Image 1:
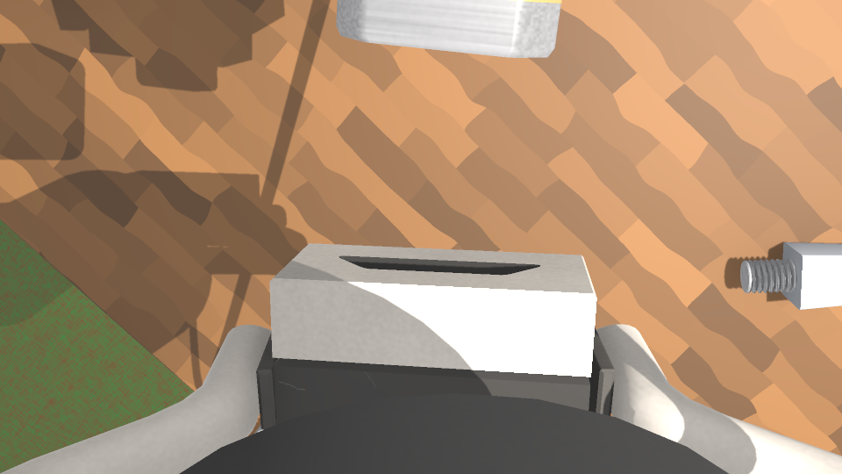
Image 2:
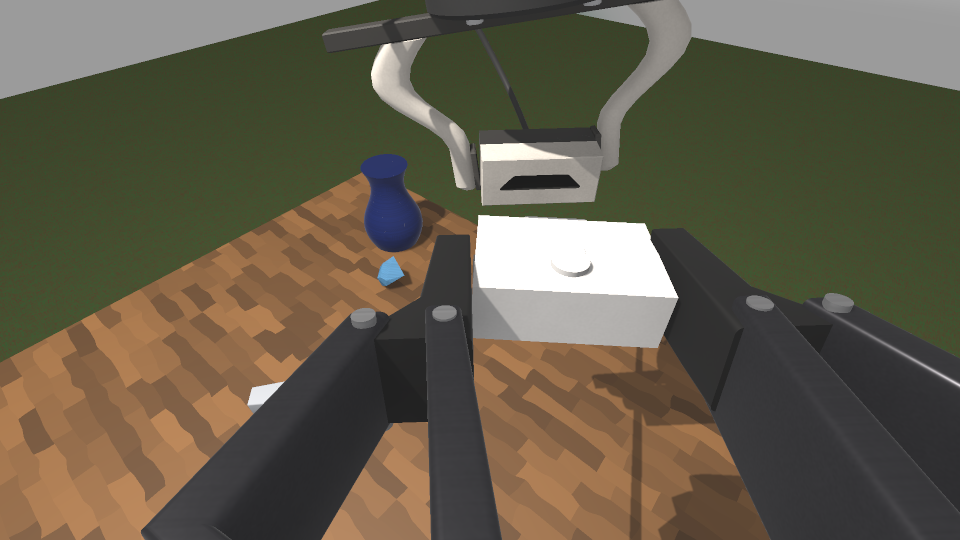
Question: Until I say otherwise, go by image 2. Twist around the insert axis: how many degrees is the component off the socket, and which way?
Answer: 2.5°, clockwise

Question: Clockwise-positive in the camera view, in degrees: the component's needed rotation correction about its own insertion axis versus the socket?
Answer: -2.5°

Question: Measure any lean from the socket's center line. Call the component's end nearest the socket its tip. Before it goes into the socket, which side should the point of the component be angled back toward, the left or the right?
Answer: It should be angled back toward the left.

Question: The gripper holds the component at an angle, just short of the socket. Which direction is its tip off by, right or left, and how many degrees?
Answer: Right, 3.0 degrees

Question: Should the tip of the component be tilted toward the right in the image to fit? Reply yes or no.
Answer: no

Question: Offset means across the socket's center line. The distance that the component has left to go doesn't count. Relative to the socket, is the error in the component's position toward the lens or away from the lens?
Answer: Toward the lens

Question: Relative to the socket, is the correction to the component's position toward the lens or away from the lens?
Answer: Away from the lens

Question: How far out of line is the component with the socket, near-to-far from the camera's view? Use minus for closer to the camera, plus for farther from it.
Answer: -4.1 mm

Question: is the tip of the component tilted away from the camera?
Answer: yes

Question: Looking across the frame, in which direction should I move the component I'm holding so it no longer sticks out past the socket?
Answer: To the left.

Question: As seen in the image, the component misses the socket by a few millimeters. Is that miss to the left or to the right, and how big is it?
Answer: To the right, 0.9 mm

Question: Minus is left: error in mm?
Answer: 0.9 mm
